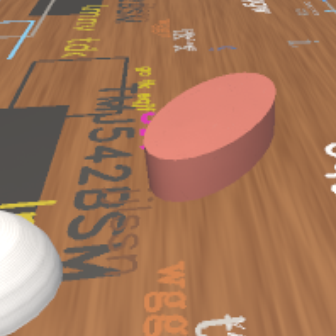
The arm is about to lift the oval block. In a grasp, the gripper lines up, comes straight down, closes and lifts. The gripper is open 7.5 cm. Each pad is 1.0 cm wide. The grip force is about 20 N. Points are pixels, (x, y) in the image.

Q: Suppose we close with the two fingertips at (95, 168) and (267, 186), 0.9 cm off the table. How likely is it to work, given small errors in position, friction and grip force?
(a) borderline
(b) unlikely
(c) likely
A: a
